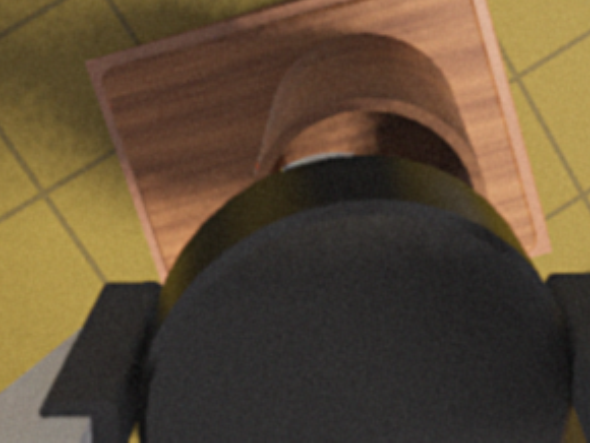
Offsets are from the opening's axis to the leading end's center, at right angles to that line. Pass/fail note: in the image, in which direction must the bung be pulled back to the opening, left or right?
Right
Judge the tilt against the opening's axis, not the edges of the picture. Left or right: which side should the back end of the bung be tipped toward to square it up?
Left
